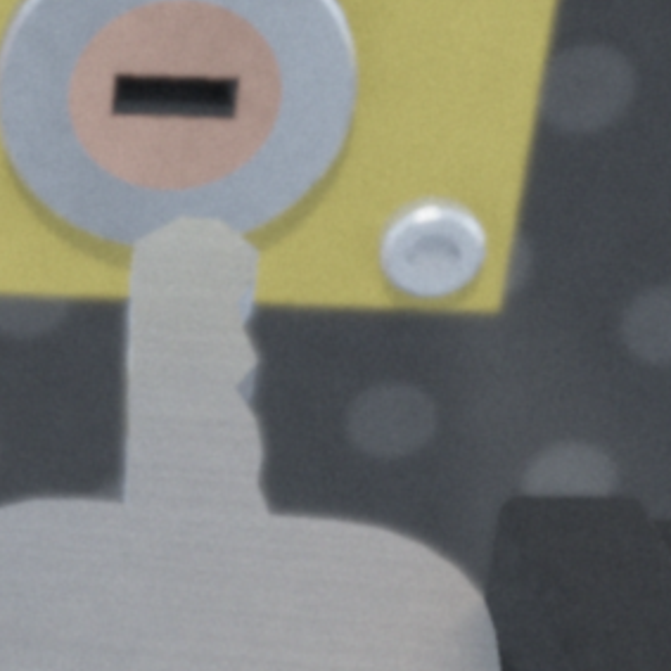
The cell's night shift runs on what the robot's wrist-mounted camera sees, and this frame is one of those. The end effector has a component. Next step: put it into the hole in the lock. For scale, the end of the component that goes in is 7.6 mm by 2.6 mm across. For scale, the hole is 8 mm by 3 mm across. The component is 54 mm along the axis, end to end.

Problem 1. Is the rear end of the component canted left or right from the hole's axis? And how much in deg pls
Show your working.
Tip at x=199, y=237
30 mm back along its center line: x=202, y=578
If it were straight, that would be at x=249, y=540
The difference has a component of 53.0 px left
At about 20.8 px/mm, that's 53.0 / 20.8 = 2.5 mm
Its rear end leans asin(2.5 / 30) = 5° that way, so its tip points right
Answer: 5° left

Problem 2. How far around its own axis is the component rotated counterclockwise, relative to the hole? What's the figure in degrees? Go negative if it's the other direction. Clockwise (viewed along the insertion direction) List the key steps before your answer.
Across its tip, its midline runs from x=179, y=235 to x=218, y=238
Matched to the hole, that would run from x=179, y=235 to x=218, y=238
So it's rolled about 0°
Answer: 0

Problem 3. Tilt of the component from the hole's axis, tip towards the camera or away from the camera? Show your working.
If it were straight, the component would be seen about 30° from end-on
It's seen about 34° from end-on
Its rear end leans 34 - 30 = 4° away from the camera, so its tip points towards the camera
Answer: towards

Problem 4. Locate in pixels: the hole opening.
x=174, y=96

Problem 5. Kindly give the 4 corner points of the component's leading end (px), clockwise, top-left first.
x=181, y=216, x=221, y=219, x=216, y=256, x=177, y=254

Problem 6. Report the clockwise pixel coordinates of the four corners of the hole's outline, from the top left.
x=114, y=73, x=240, y=77, x=235, y=119, x=110, y=115

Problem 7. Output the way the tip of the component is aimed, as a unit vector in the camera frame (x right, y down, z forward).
[0.13, -0.59, 0.80]

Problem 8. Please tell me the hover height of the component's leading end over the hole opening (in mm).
18.8

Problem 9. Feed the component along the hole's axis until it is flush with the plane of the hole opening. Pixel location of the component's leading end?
x=175, y=94

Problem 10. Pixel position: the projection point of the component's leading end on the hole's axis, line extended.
x=198, y=239
